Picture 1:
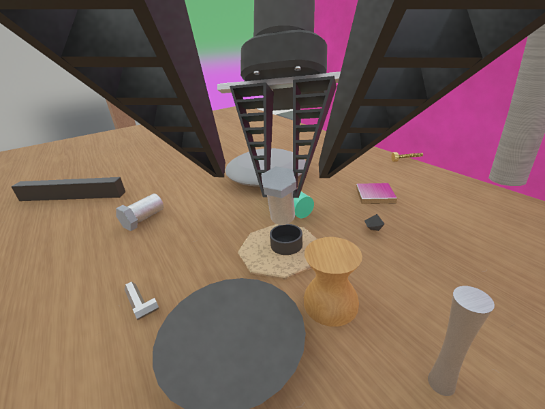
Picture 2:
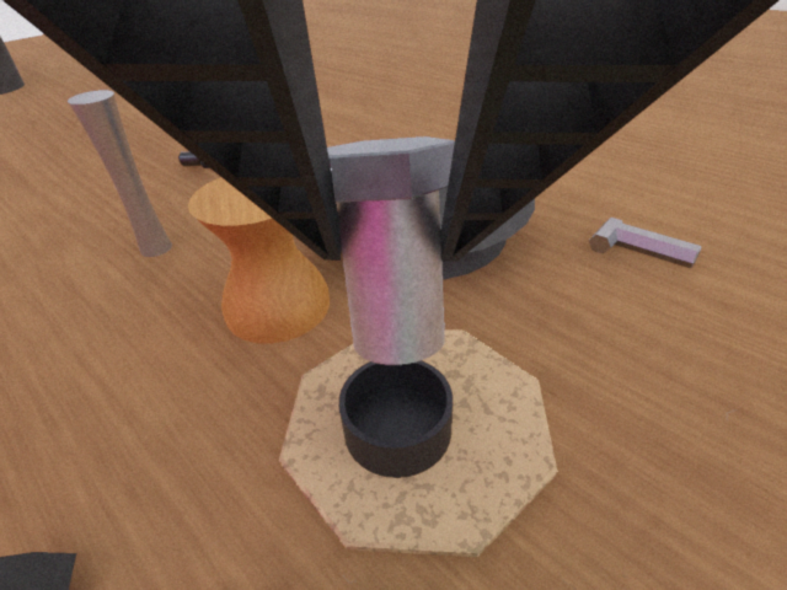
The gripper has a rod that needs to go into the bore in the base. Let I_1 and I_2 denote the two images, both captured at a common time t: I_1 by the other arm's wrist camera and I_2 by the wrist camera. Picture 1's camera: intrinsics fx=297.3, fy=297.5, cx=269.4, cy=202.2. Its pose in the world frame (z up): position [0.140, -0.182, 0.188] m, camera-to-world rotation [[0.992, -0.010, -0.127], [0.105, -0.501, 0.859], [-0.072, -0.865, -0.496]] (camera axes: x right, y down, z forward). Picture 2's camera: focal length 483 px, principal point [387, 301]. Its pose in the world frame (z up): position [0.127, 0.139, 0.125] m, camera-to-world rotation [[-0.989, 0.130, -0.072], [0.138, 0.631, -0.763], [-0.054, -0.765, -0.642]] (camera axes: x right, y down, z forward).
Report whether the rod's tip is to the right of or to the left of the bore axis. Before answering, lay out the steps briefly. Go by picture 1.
Lower end at [282, 215], bore at [285, 233]
Gap along the axis ≈ 20.9 mm
Pushed straight in, it lands at [283, 233]
Its miss has a component of 2.1 px to the left
Scale that way ≈ 1.03 px/mm
Offset = 2.1 / 1.03 = 2.0 mm
Answer: left
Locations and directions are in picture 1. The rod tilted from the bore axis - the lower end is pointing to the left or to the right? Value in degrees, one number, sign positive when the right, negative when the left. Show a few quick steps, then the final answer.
Lower end at [282, 215]
30 mm back along its center line: [280, 192]
If it were straight, that would be at [281, 186]
The difference has a component of 1.3 px to the left
At about 1.14 px/mm, that's 1.3 / 1.14 = 1.1 mm
Its upper end leans asin(1.1 / 30) = 2° that way, so its lower end points to the right
Answer: 2
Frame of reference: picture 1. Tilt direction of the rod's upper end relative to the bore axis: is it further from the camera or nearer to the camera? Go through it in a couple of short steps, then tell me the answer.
If it were straight, the rod would be seen about 58° from end-on
It's seen about 41° from end-on
Its upper end leans 58 - 41 = 17° nearer to the camera, so its lower end points further from the camera
Answer: nearer
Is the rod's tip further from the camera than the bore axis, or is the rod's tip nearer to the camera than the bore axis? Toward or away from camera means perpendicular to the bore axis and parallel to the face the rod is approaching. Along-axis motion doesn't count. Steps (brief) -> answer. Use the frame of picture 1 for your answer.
Picture 1: lower end at [282, 215], bore at [285, 233]
Picture 2: lower end at [399, 340], bore at [395, 397]
Let g be the gap along the axis, d the offset away from picture 1's camera, and s the offset to the right in picture 1
s ≈ -2.1 mm
In picture 1 it looks 16.5 mm out along the axis: 0.81 g + 0.58 d = 16.5
In picture 2 it looks 14.0 mm out along the axis: 0.63 g - 0.77 d - 0.15 s = 14.0
Solving: g = 20.9 mm, d = -0.7 mm
Answer: nearer
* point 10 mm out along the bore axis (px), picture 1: [285, 224]
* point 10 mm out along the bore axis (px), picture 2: [393, 373]
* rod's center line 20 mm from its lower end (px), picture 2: [393, 266]
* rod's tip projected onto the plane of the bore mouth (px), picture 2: [402, 394]
